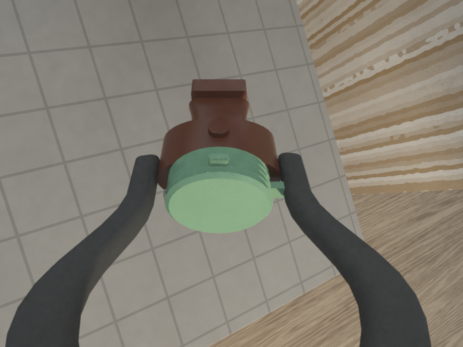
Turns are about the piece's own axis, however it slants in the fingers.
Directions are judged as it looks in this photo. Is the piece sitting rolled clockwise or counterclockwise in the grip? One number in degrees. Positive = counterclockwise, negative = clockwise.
0
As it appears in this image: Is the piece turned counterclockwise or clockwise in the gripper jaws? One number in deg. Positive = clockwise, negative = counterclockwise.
0
